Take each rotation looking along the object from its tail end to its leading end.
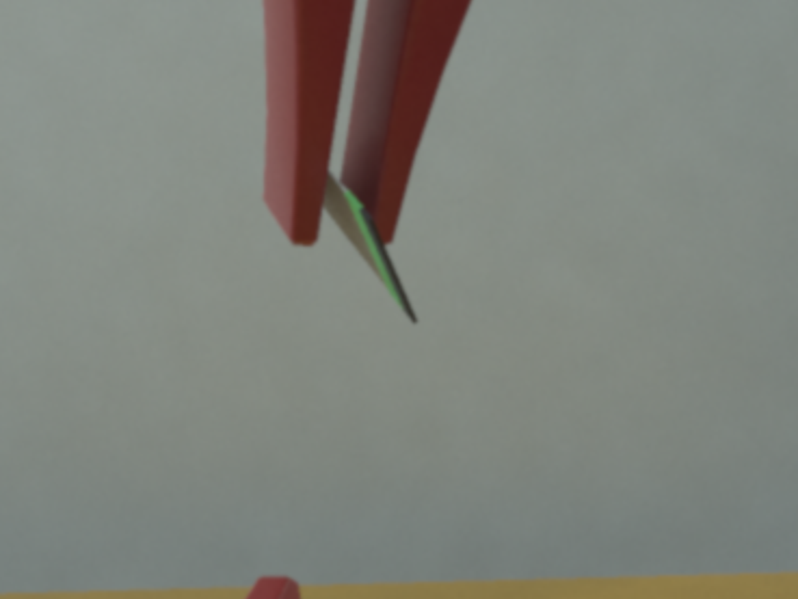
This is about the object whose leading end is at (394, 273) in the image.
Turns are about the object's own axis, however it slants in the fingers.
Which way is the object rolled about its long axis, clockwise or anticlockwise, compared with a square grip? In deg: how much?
31 degrees clockwise
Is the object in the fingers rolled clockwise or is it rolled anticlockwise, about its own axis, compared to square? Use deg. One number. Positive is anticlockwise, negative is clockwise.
-31
